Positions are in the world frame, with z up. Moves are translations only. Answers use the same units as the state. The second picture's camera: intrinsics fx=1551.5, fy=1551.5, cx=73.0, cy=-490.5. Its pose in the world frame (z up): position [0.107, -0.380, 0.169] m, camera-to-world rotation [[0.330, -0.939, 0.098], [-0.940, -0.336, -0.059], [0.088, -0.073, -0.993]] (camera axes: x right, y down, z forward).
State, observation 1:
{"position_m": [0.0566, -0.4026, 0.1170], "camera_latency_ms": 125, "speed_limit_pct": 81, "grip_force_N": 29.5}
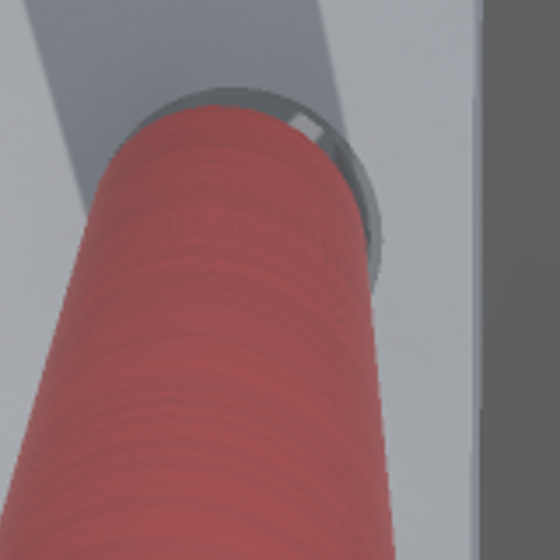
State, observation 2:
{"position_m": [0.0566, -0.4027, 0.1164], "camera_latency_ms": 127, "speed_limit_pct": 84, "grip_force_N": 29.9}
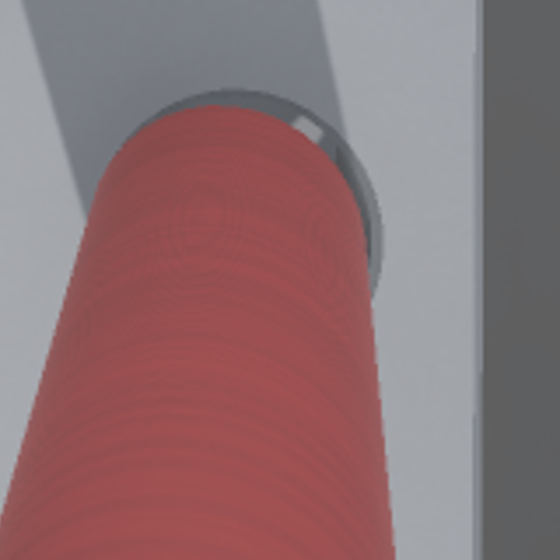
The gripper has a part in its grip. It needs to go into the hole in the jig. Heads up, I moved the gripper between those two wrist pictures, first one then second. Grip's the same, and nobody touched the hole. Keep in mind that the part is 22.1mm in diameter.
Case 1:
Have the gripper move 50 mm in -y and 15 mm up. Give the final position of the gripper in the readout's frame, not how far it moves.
[0.0566, -0.4527, 0.1314]
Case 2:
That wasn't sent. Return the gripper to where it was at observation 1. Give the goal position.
[0.0566, -0.4026, 0.1170]
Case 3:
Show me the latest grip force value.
29.9 N
